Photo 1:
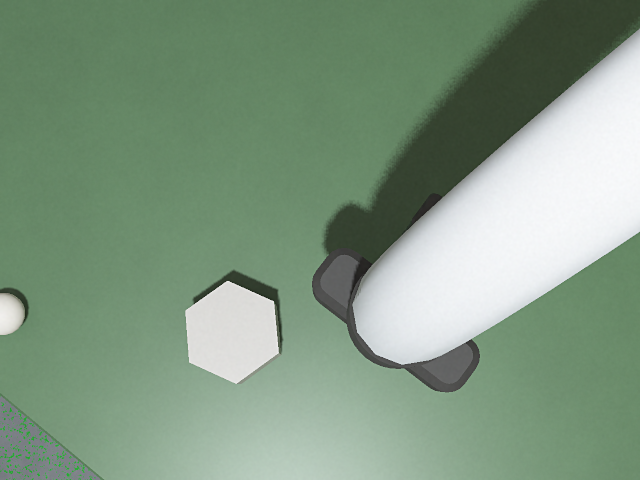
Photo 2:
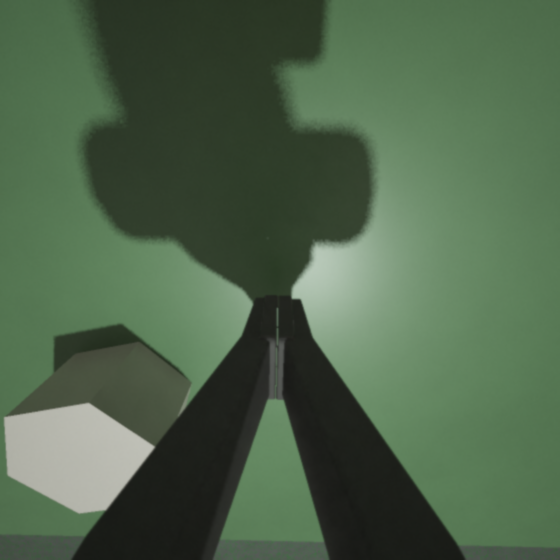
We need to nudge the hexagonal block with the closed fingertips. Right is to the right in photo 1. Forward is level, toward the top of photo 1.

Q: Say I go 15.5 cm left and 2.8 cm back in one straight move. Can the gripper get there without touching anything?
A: No.
